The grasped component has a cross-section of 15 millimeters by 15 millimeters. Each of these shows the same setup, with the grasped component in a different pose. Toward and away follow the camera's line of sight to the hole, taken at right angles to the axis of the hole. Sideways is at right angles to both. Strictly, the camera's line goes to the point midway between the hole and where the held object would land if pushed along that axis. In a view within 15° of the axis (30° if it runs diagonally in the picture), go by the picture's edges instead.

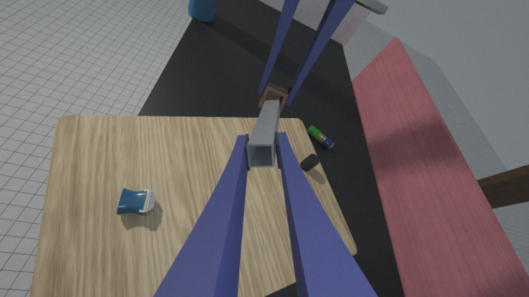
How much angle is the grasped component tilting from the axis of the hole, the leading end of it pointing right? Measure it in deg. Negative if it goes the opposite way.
4
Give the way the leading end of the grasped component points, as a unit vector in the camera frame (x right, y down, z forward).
[0.10, -0.44, 0.89]

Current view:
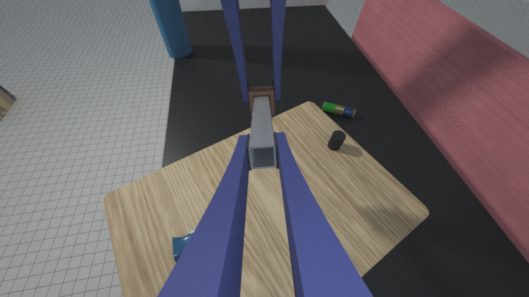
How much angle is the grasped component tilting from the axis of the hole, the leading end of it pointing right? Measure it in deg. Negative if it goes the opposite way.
0
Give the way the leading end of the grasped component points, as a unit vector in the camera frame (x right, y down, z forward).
[-0.01, -0.48, 0.88]

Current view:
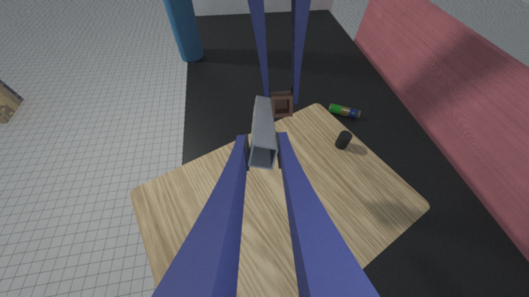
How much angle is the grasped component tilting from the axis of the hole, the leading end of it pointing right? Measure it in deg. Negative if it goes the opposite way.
0
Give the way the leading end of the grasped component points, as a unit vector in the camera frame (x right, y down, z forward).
[-0.01, -0.48, 0.88]

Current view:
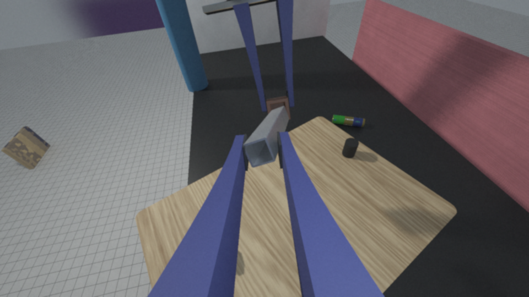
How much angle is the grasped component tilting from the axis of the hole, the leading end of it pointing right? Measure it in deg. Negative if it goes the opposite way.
10
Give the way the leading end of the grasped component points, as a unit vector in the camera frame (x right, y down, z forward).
[0.18, -0.35, 0.92]

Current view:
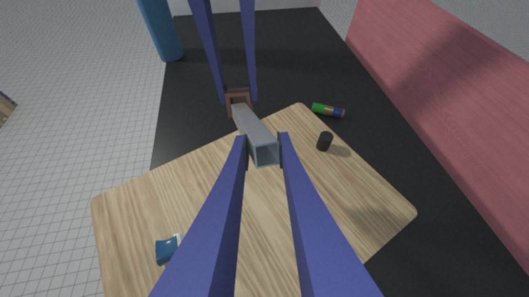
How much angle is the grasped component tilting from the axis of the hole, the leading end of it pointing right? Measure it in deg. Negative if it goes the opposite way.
-12
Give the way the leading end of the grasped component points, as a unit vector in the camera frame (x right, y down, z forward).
[-0.26, -0.40, 0.88]

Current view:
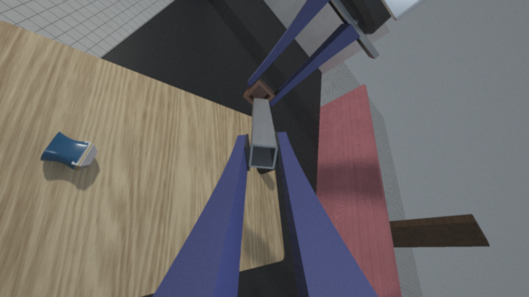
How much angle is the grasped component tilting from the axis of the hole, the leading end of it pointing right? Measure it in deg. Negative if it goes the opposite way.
0
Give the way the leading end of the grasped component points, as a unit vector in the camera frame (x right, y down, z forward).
[-0.03, -0.45, 0.89]

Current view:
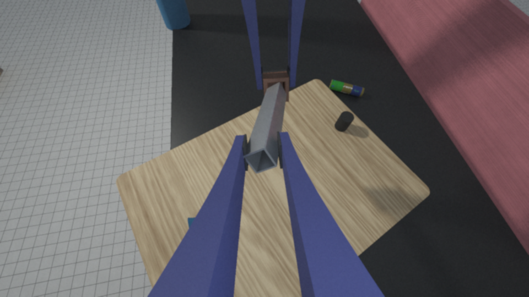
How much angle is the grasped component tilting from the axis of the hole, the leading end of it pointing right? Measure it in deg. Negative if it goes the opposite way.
9
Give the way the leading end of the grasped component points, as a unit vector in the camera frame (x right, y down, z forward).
[0.14, -0.59, 0.80]

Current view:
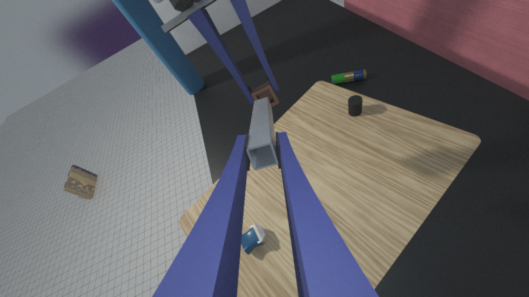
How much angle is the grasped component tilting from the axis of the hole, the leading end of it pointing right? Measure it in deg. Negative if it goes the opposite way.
0
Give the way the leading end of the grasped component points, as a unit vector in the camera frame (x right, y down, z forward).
[0.00, -0.46, 0.89]
